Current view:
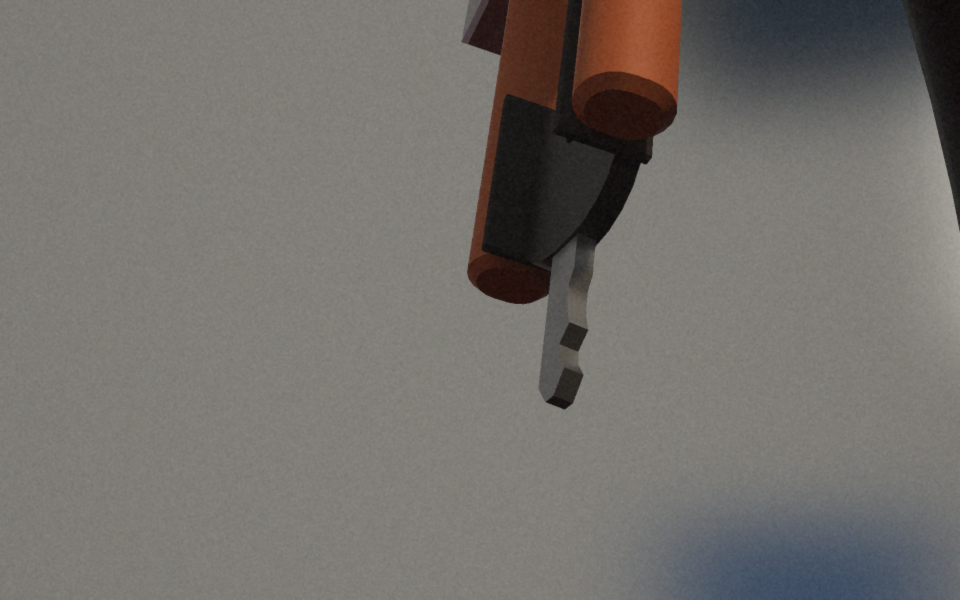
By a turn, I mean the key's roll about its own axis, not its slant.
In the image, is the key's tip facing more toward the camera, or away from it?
Toward
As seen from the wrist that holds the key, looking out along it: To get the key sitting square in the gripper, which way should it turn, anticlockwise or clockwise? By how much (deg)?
Clockwise, 9 degrees
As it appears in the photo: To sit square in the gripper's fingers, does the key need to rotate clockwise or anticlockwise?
Anticlockwise
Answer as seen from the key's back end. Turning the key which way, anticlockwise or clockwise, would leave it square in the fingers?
Clockwise
